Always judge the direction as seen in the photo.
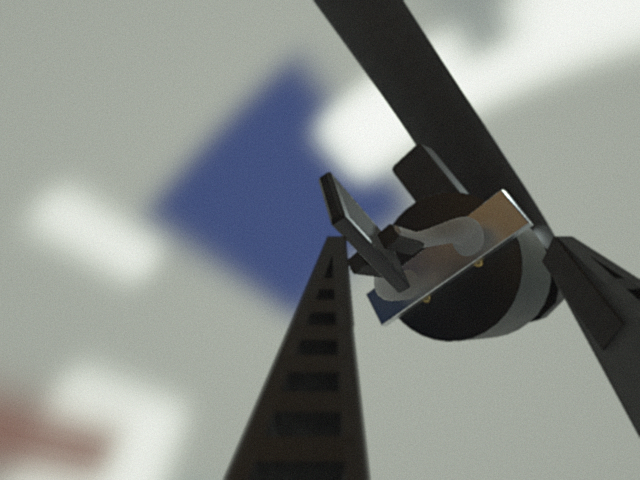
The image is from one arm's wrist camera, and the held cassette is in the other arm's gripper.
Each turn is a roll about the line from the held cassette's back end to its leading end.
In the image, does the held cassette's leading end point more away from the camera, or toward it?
toward
